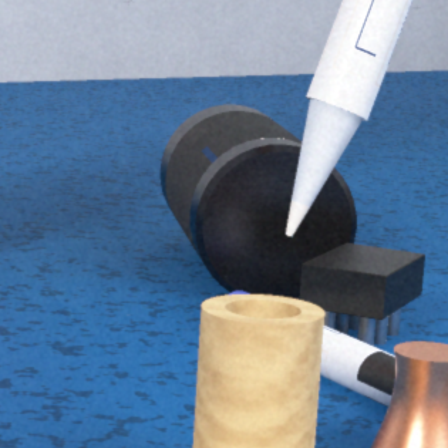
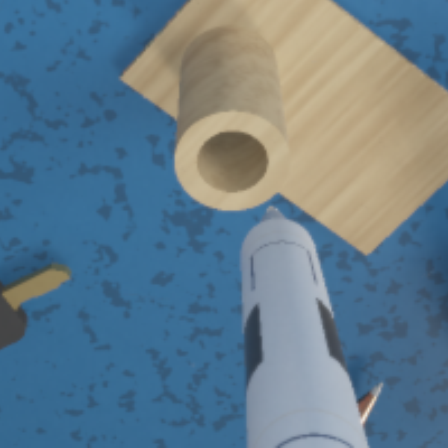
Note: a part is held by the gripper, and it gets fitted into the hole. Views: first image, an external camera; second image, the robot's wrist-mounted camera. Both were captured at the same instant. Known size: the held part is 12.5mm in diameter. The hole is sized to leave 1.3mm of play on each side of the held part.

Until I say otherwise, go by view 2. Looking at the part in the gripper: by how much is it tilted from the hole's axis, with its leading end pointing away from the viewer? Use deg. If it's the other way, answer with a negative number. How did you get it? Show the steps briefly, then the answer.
Leading end at (271, 208)
50 mm back along its center line: (287, 317)
If it were straight, that would be at (292, 429)
The difference has a component of 94.9 px toward the viewer
At about 5.53 px/mm, that's 94.9 / 5.53 = 17.2 mm
Its rear end leans asin(17.2 / 50) = 20° that way, so its leading end points away from the viewer
So: 20

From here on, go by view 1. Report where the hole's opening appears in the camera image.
(263, 308)

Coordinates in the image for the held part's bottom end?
(288, 235)

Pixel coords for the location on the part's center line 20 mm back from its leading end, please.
(325, 137)

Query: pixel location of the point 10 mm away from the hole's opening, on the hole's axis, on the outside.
(266, 259)

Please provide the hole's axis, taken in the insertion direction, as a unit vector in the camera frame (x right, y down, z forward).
[-0.08, 0.97, 0.22]

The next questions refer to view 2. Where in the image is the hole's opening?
(232, 161)

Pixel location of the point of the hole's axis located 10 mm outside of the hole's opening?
(233, 191)

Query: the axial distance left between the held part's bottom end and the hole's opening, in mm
16.3 mm

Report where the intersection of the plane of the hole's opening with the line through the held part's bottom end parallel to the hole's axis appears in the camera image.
(266, 160)

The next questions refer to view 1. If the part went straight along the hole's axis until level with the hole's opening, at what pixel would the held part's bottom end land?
(282, 317)

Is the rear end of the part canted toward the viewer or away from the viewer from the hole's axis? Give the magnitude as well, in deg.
Away, 11°

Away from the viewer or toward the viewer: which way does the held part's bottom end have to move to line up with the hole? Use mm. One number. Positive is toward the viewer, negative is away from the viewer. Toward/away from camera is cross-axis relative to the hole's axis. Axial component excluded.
-6.0

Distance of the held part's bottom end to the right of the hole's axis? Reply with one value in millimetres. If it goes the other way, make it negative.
4.0

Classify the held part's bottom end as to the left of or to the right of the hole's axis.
Right
